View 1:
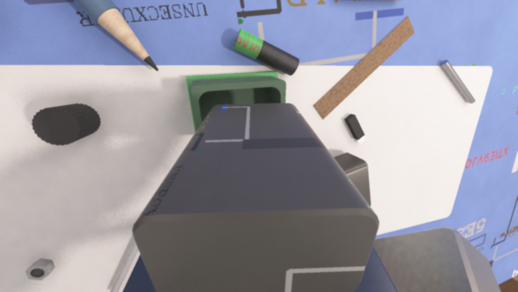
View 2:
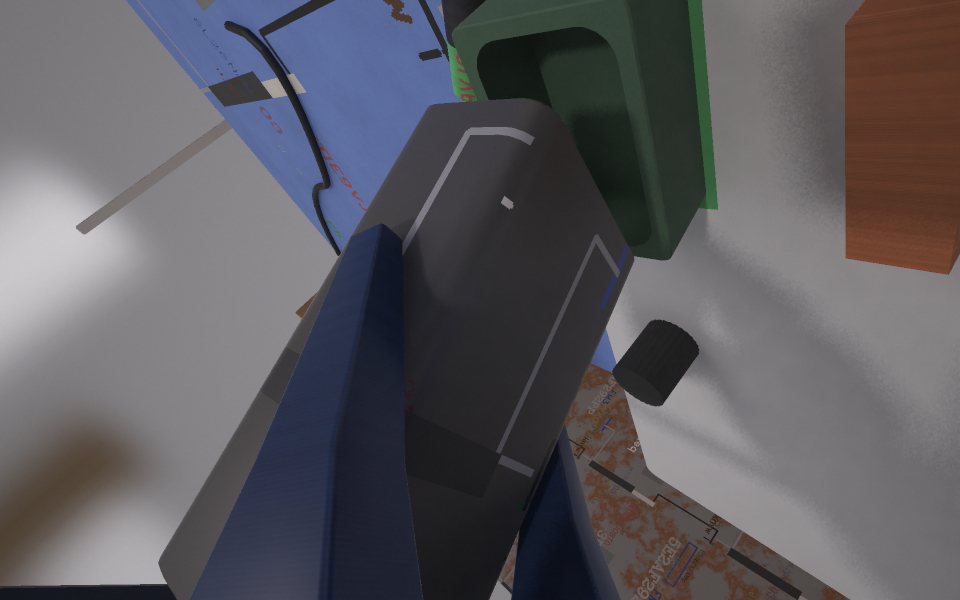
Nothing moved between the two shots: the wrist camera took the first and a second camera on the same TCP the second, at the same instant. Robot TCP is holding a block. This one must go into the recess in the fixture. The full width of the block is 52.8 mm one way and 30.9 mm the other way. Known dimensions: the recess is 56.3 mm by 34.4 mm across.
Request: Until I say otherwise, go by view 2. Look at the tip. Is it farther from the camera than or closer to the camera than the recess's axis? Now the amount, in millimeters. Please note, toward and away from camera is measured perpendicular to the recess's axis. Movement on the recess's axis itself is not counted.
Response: 5.3 mm closer

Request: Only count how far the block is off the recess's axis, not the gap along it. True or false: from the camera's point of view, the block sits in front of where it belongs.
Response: True

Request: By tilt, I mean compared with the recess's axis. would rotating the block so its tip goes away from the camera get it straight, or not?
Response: yes

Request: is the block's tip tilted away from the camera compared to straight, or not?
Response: no

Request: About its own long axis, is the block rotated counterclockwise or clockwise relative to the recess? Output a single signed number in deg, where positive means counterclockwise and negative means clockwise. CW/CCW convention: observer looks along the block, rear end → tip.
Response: 0.0
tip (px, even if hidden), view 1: (254, 127)
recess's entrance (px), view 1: (242, 114)
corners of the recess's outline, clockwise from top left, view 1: (196, 91), (281, 86), (279, 132), (204, 141)
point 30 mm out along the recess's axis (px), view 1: (253, 129)
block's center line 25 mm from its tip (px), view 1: (254, 145)
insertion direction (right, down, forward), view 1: [-0.27, -0.41, 0.87]
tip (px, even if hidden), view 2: (539, 191)
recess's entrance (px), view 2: (567, 154)
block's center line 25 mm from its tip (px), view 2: (488, 294)
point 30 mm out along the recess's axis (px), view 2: (500, 241)
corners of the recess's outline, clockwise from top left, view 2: (466, 45), (609, 20), (655, 250), (542, 234)
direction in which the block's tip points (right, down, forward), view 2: [0.44, -0.87, 0.23]
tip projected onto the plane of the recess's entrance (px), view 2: (578, 141)
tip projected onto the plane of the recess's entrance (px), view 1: (247, 118)

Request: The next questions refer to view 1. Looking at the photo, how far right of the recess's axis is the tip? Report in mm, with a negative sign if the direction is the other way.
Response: 3.7

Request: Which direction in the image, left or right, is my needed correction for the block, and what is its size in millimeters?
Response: Left, 3.7 mm
